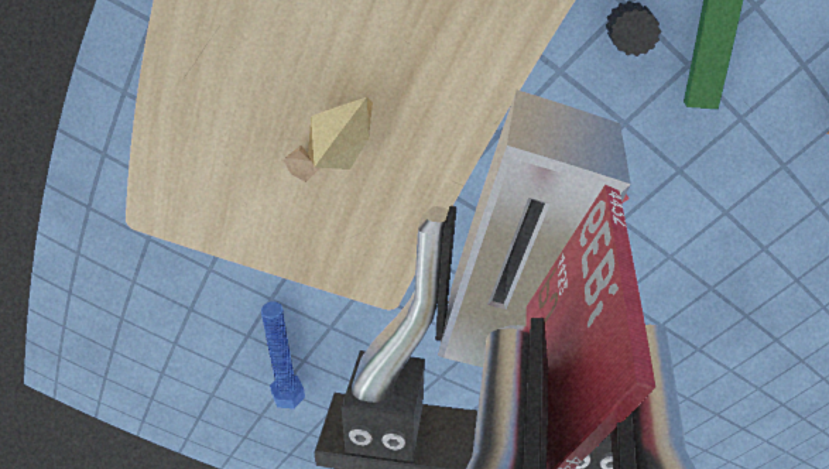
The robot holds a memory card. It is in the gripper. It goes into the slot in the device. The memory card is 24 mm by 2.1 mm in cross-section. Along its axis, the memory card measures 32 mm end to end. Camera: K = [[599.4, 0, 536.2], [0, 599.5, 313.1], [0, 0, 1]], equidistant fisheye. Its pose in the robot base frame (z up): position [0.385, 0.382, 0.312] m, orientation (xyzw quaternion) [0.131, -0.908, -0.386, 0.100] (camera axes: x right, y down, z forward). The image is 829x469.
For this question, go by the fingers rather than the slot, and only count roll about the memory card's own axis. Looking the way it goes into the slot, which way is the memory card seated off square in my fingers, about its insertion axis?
Clockwise

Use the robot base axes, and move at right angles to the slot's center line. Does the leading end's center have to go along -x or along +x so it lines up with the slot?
+x

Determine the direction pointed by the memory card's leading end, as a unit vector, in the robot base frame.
[-0.08, 0.01, -1.00]

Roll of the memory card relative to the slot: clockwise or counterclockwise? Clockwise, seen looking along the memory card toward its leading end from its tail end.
clockwise

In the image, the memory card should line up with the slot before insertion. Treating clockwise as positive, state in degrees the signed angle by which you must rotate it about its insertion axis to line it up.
-7°

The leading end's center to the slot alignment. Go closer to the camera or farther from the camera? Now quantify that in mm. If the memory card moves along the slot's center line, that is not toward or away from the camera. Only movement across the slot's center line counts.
15.2 mm farther

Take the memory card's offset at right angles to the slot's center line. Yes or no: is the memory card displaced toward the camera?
Yes

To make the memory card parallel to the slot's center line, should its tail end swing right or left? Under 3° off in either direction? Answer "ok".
ok

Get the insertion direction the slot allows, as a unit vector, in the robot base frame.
[-0.12, 0.00, -0.99]

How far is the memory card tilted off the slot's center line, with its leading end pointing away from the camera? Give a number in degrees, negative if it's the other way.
-1
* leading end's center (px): (569, 251)
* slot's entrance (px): (516, 257)
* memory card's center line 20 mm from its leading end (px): (576, 362)
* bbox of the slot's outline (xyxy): [491, 201, 545, 306]
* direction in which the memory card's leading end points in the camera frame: [0.00, -0.71, 0.71]
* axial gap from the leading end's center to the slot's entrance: 16.7 mm
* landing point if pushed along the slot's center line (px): (568, 187)
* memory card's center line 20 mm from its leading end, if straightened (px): (569, 361)
